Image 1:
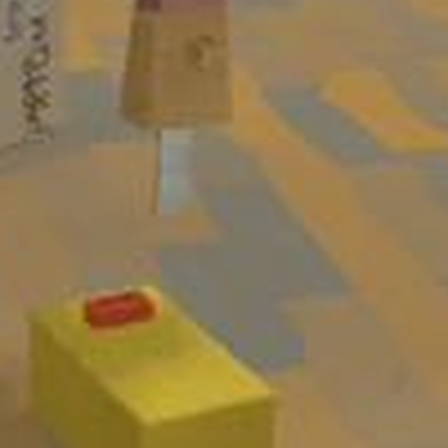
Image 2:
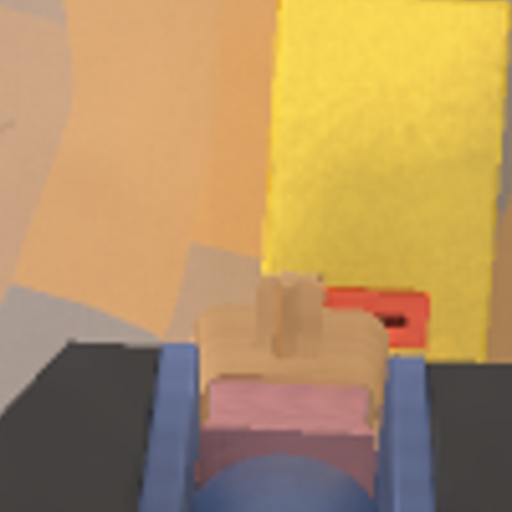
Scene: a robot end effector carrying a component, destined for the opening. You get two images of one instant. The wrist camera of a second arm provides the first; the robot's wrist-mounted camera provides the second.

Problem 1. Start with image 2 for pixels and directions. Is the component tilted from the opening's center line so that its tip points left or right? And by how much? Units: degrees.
2° right

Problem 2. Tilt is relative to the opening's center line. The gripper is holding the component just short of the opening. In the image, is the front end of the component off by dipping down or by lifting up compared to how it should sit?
up
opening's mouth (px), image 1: (118, 299)
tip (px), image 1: (171, 214)
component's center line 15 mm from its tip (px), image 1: (176, 104)
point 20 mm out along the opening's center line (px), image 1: (121, 162)
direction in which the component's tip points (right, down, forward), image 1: [-0.01, 0.86, 0.51]
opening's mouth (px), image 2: (376, 320)
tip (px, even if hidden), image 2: (288, 337)
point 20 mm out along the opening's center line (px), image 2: (401, 363)
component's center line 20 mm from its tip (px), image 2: (287, 407)
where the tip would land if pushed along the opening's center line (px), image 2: (284, 314)
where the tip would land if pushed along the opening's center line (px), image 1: (168, 289)
